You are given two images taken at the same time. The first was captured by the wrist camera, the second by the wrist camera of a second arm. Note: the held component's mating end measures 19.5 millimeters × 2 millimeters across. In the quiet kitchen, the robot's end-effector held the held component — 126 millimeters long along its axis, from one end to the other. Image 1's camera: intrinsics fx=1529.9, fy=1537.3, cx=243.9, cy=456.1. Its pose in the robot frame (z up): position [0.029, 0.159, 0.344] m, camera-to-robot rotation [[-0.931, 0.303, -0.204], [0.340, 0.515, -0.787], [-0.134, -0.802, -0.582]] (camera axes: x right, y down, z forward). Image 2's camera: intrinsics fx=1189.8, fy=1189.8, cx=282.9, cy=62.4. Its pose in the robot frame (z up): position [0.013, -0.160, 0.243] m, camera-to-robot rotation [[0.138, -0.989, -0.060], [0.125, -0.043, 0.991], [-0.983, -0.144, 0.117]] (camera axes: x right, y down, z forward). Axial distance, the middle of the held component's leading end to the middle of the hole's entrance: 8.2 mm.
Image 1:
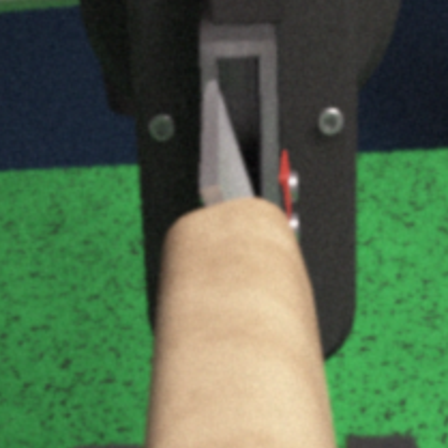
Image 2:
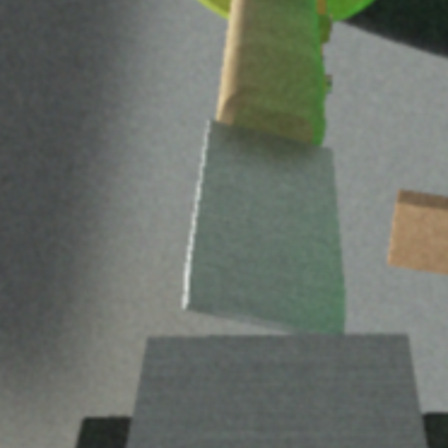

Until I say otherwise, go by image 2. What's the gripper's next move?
Turn the held component 16 deg clockwise, as seen from its back end. Shift the held component 2 mm to the right. Then guide it straight in.

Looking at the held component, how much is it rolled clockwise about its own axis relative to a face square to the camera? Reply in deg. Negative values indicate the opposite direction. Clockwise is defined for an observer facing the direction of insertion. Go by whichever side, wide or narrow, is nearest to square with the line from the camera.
-13

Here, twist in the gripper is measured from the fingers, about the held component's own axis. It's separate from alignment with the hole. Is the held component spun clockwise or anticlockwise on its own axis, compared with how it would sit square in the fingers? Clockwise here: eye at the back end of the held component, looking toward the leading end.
anticlockwise
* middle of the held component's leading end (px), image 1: (233, 147)
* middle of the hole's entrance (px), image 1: (241, 142)
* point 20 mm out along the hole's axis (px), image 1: (243, 183)
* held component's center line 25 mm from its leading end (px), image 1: (235, 202)
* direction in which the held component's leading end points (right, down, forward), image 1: [-0.02, -0.45, 0.89]
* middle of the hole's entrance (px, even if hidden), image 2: (278, 375)
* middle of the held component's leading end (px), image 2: (264, 323)
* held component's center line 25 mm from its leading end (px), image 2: (267, 218)
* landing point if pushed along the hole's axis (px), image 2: (263, 366)
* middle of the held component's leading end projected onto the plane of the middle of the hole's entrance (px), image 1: (232, 131)
